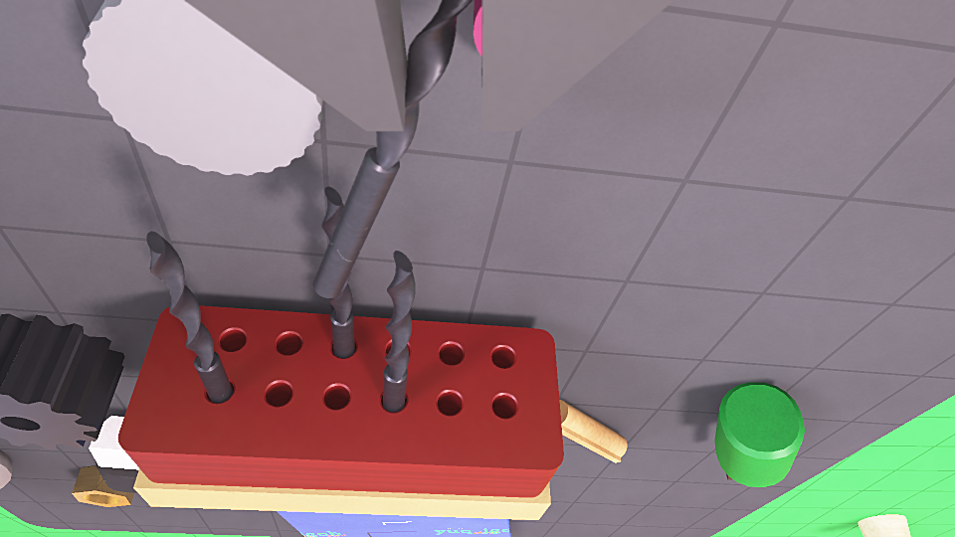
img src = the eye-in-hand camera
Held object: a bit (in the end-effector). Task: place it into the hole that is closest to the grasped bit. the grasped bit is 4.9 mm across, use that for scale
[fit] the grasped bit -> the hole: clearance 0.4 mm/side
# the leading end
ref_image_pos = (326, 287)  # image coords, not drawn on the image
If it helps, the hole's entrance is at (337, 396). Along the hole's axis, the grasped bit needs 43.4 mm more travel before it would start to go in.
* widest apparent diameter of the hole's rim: 26 px
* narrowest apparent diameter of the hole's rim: 23 px
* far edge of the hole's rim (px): (335, 384)
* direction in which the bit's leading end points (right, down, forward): [-0.41, 0.59, 0.70]
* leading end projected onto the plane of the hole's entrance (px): (337, 397)
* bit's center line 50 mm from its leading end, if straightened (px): (300, 26)
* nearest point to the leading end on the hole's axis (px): (325, 287)
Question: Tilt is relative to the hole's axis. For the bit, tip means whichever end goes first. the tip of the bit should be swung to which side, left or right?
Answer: right
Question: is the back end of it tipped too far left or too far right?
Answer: right
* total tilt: 17°
